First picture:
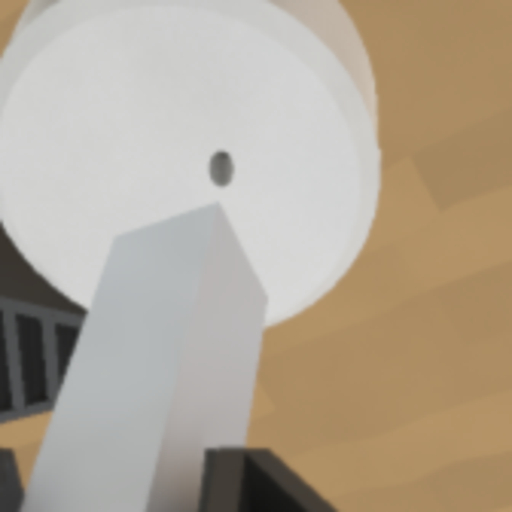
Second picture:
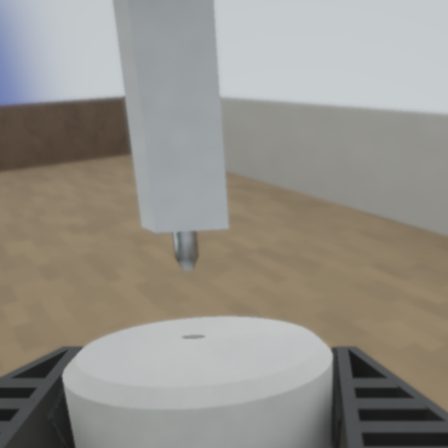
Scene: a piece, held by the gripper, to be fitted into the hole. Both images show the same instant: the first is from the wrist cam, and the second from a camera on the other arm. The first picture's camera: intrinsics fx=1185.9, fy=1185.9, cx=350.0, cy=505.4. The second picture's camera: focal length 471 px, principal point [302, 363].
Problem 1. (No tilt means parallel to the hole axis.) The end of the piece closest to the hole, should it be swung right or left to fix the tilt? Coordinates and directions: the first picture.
It should be swung left.
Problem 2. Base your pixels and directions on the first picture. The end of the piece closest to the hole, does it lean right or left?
It leans right.
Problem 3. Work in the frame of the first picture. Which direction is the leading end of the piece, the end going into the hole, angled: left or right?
right
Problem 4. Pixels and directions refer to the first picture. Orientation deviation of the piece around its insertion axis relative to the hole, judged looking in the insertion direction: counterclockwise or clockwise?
counterclockwise
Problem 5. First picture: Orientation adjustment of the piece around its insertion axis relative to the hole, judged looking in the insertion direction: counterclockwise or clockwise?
clockwise
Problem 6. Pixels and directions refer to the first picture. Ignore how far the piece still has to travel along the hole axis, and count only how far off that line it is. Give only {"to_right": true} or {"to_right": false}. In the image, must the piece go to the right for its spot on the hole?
{"to_right": true}
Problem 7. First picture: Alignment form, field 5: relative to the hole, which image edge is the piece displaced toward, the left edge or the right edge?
Left edge
